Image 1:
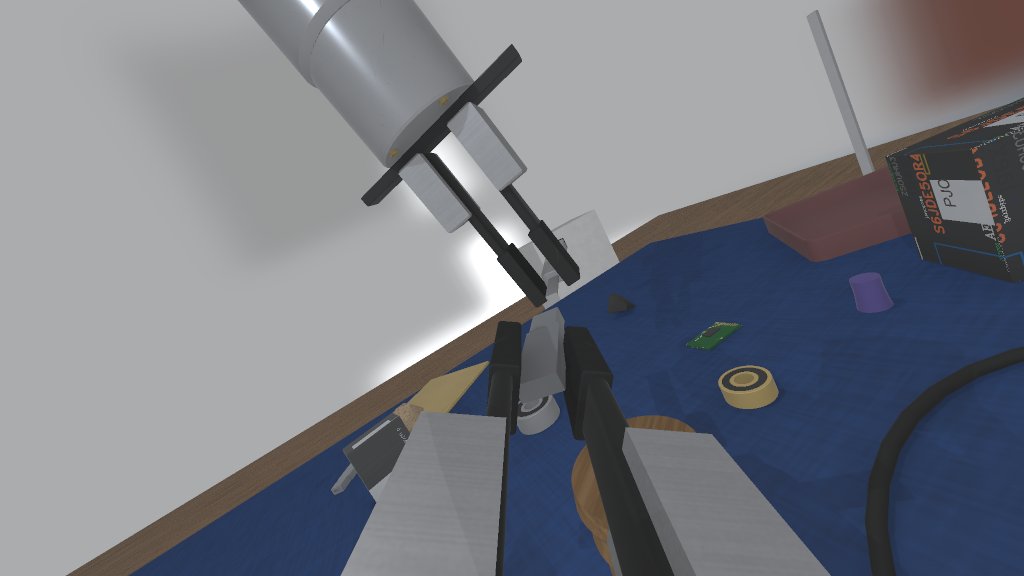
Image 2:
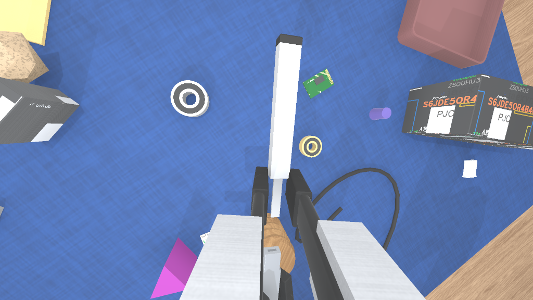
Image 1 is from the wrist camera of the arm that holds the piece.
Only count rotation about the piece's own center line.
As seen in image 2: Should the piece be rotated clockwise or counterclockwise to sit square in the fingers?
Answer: counterclockwise

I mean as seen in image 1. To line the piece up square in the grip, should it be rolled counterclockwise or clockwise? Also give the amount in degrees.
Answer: 31.0° clockwise

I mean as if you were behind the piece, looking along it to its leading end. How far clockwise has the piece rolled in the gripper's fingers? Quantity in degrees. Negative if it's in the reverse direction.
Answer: -31.0

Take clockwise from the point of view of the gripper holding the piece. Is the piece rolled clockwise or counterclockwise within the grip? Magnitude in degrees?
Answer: 31.0° counterclockwise
